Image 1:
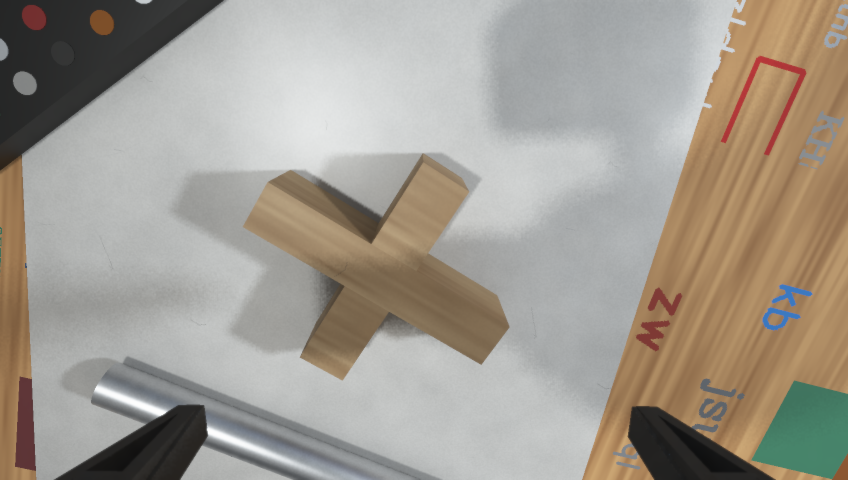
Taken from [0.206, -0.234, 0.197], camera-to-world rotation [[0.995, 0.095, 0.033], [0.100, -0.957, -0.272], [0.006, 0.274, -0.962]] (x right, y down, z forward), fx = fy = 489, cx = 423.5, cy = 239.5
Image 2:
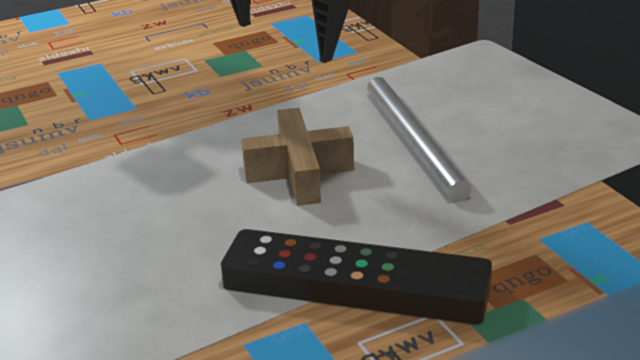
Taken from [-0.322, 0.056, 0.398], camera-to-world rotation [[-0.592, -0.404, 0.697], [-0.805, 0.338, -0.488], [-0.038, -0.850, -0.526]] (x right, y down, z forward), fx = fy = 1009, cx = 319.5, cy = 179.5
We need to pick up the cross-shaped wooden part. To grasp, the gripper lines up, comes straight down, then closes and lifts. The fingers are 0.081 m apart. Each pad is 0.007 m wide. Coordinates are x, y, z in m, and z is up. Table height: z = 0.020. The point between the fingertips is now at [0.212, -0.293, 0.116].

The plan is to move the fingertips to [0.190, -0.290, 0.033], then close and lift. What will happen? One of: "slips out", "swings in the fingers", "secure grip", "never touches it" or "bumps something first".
secure grip
